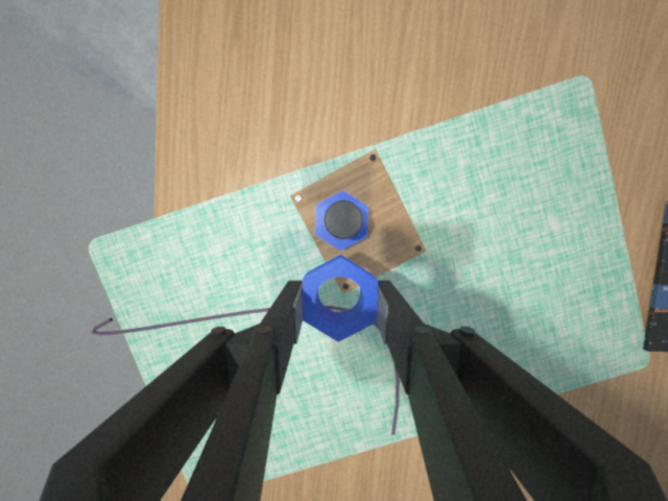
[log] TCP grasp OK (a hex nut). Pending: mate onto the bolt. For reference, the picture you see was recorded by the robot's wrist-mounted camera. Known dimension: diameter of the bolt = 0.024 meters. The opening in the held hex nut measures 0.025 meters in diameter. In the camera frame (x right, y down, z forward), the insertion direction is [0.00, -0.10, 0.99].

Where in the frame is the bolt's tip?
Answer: (343, 219)
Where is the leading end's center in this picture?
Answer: (339, 291)
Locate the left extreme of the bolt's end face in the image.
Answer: (325, 219)
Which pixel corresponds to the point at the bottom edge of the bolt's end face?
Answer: (343, 238)
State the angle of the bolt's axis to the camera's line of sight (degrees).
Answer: 2°
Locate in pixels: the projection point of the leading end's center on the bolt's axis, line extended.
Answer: (343, 219)
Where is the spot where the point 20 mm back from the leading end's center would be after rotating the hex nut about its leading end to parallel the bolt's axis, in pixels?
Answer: (340, 301)
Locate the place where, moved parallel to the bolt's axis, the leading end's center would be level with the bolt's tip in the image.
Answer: (339, 289)
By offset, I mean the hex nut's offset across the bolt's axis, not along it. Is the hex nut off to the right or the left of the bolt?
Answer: It's off to the left.
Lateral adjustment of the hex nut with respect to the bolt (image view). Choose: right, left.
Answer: Right
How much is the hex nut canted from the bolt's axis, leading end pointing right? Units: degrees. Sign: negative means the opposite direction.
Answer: 1
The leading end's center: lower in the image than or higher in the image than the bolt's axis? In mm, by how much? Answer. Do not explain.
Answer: lower, 42 mm
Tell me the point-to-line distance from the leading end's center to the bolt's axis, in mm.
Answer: 42 mm
